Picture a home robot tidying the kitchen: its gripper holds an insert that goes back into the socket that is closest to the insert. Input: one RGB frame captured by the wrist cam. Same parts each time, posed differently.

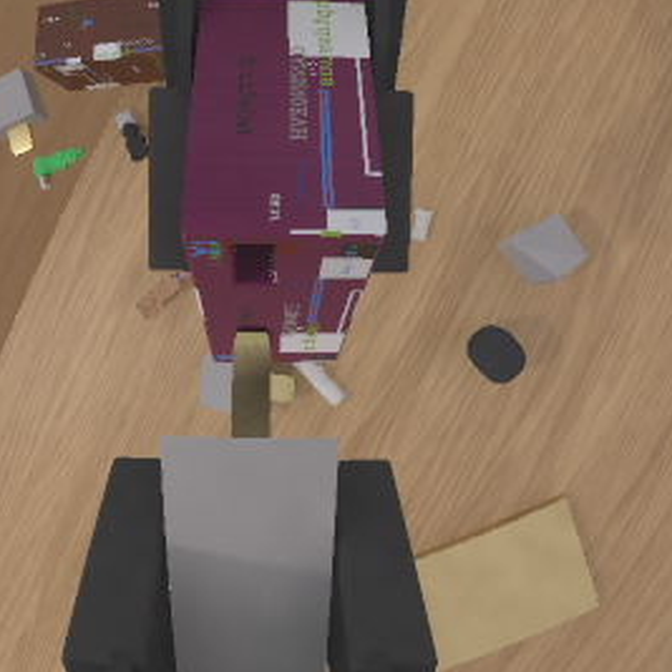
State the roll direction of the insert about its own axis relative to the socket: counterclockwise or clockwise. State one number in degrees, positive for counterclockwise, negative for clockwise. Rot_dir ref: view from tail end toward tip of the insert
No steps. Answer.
0

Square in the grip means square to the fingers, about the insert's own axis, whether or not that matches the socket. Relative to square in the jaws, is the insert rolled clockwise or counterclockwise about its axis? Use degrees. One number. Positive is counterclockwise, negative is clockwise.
0

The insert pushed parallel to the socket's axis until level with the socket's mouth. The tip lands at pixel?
(253, 267)

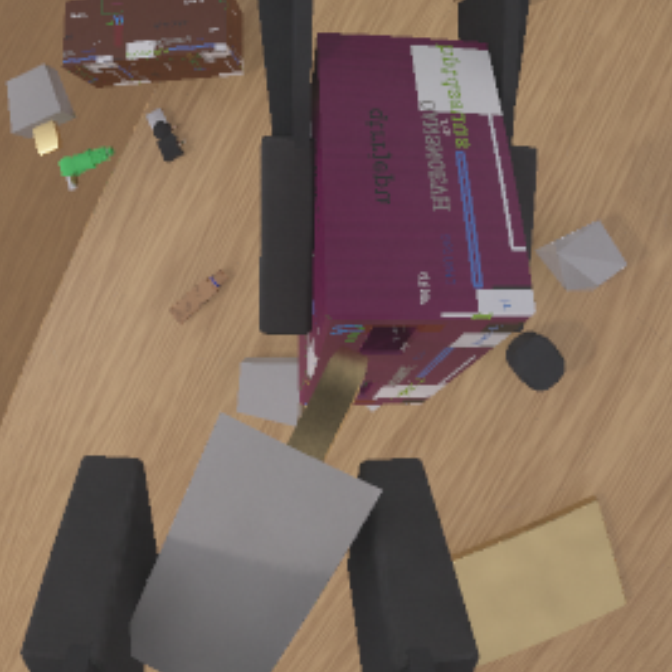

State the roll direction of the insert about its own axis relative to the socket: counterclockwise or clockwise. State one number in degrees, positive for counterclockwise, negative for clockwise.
4

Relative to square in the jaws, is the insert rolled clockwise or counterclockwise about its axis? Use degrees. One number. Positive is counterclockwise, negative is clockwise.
5

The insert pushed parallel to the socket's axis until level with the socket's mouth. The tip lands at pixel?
(352, 342)
